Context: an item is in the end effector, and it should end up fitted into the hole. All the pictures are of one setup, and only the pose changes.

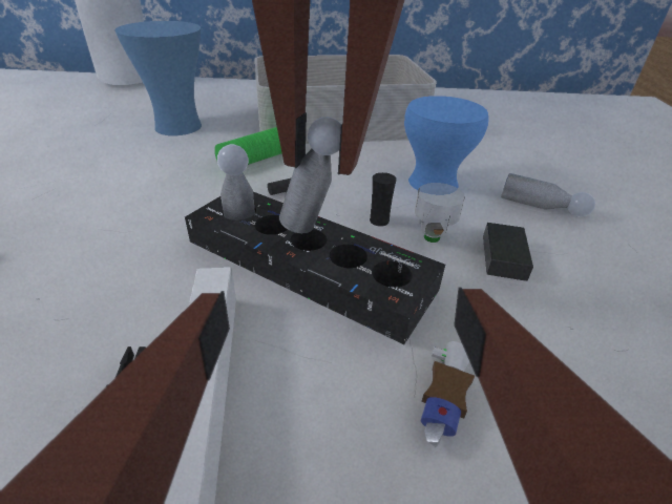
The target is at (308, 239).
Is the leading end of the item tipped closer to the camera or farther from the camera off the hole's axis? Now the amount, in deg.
farther, 5 degrees

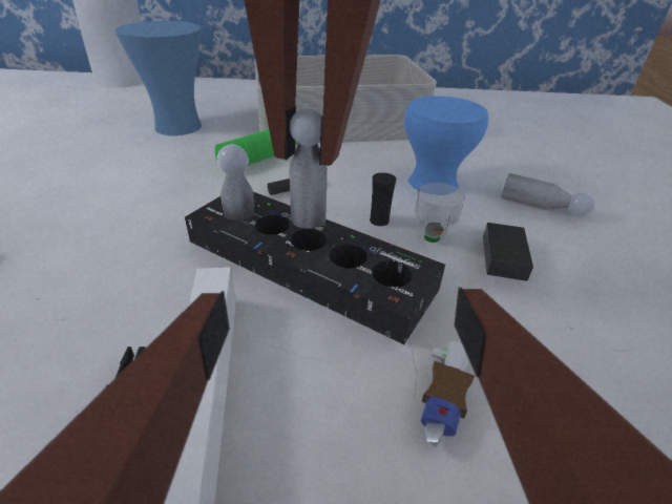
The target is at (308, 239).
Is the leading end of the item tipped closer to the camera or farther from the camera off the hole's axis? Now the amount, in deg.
0 degrees

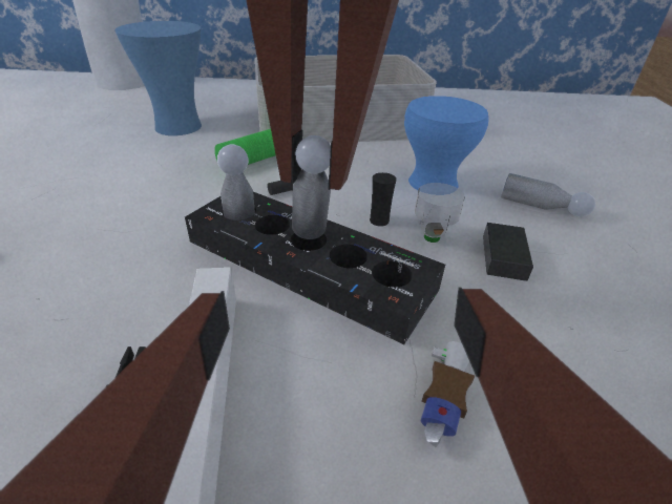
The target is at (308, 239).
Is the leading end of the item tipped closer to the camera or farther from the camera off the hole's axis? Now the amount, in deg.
farther, 16 degrees

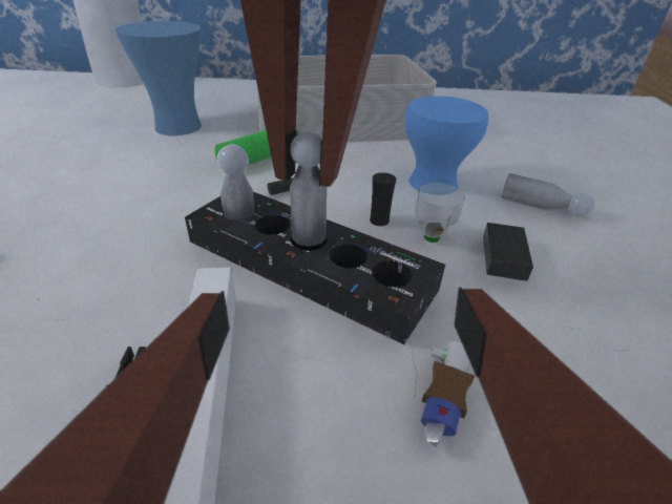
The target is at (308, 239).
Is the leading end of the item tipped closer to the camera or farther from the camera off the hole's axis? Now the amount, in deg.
closer, 1 degree

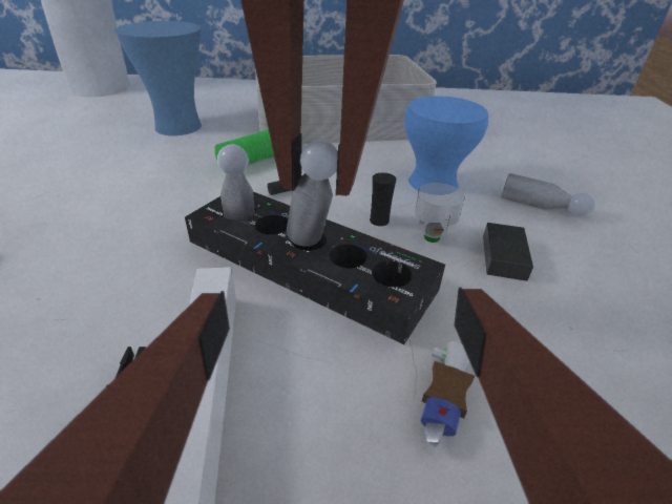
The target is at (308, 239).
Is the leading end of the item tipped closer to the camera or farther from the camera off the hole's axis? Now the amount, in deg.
farther, 17 degrees

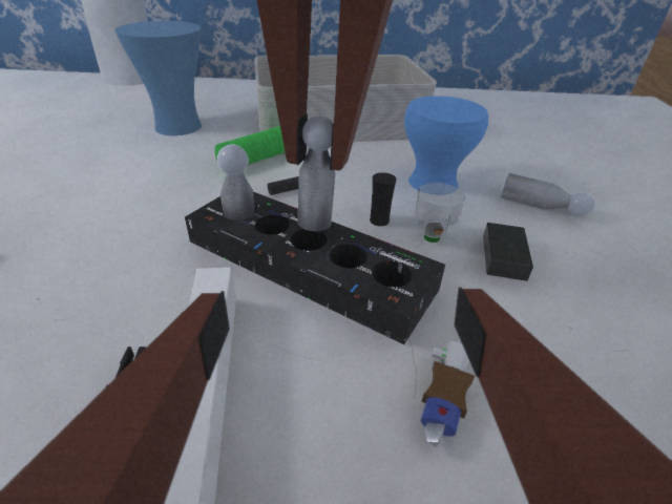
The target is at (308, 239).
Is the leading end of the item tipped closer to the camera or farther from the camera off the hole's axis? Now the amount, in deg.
closer, 3 degrees

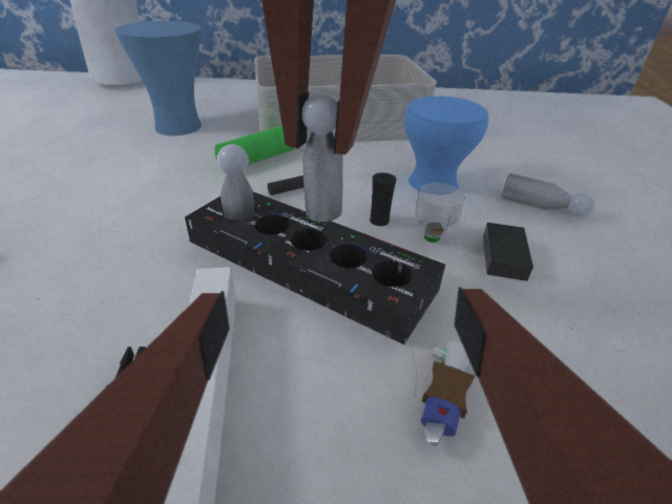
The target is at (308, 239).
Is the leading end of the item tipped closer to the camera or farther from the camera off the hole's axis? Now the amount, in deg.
farther, 2 degrees

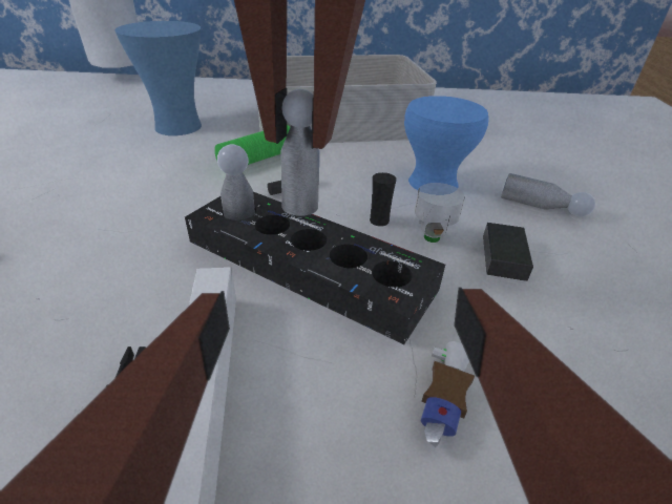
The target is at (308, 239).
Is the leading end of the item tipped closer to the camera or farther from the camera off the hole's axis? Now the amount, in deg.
closer, 4 degrees
